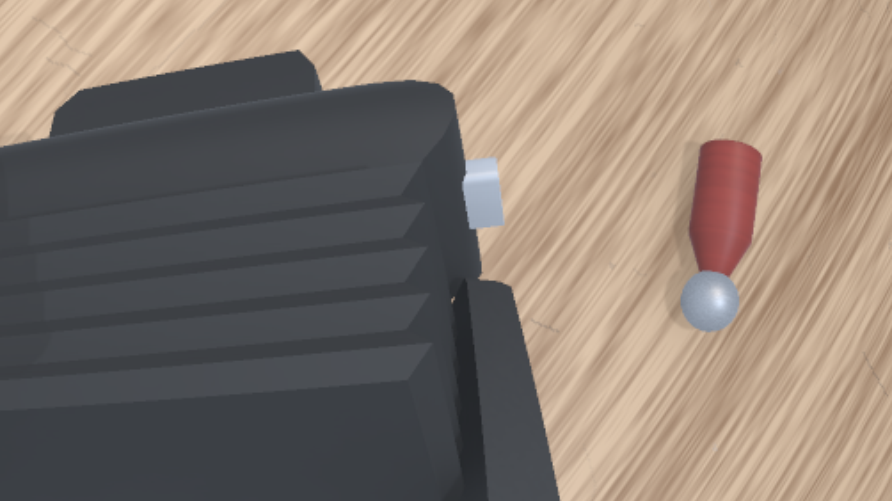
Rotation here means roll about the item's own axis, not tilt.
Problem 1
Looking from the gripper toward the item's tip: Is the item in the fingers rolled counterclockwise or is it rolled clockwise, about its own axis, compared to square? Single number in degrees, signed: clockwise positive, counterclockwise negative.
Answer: -21
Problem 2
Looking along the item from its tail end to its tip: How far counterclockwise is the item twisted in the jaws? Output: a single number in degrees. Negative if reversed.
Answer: 21
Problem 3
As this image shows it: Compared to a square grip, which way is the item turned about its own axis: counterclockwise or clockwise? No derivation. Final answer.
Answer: counterclockwise
